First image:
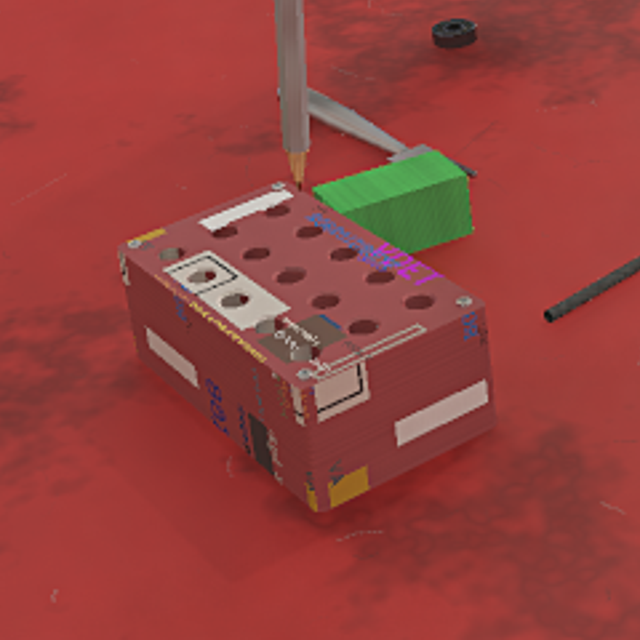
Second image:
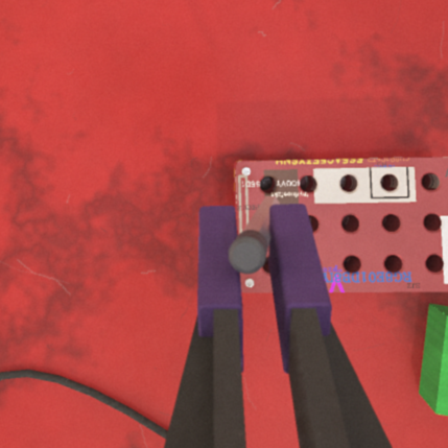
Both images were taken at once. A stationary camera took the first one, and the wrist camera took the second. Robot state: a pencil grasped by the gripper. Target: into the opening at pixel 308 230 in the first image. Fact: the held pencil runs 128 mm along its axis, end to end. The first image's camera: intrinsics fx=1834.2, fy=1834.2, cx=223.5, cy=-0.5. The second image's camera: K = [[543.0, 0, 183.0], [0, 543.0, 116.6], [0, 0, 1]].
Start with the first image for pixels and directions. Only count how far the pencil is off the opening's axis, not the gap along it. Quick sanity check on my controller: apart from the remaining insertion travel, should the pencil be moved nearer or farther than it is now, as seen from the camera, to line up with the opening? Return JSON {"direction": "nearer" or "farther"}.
{"direction": "farther"}

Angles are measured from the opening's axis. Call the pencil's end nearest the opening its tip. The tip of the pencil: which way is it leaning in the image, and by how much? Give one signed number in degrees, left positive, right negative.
4°

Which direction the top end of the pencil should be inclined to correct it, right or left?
It should be inclined to the left.

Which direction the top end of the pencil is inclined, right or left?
It is inclined to the right.

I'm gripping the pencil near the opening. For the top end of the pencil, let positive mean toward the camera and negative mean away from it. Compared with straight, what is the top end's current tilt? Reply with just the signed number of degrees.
7

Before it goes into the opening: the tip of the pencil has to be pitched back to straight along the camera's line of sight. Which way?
Toward the lens
